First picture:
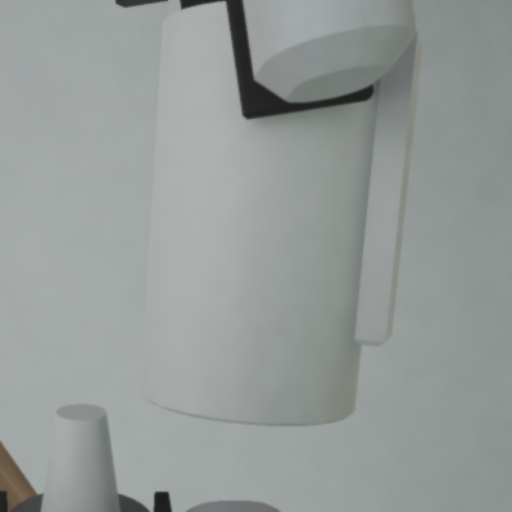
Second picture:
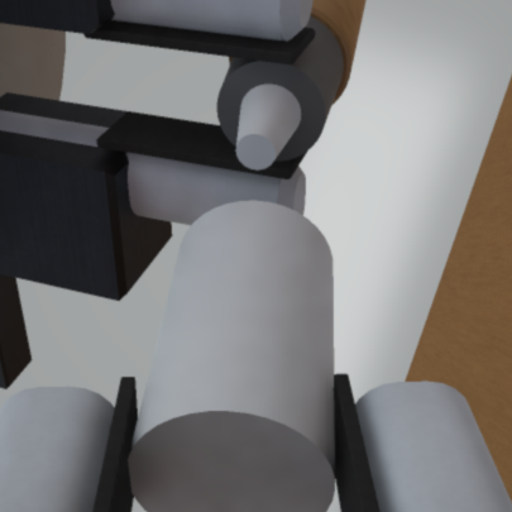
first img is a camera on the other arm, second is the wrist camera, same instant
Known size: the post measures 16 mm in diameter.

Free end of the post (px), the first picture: (81, 412)
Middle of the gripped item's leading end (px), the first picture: (245, 400)
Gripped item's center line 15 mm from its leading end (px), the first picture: (257, 240)
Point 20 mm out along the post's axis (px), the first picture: (82, 197)
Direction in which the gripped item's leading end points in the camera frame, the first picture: [-0.05, 0.99, 0.15]
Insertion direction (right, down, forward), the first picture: [-0.01, 0.97, 0.26]
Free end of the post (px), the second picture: (255, 152)
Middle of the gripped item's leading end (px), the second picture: (255, 263)
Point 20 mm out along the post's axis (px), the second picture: (220, 245)
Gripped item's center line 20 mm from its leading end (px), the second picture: (242, 377)
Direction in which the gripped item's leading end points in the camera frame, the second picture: [0.07, -0.58, 0.81]
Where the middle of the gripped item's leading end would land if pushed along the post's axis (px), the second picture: (257, 258)
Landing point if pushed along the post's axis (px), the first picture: (244, 412)
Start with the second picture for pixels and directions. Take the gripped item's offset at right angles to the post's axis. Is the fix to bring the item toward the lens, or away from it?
Toward the lens, 15 mm.
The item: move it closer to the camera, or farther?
Closer
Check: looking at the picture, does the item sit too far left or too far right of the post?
Too far right
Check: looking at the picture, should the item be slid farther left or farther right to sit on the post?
Farther left
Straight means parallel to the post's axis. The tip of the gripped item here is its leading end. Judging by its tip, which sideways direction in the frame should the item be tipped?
Right
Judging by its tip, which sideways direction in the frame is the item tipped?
Left
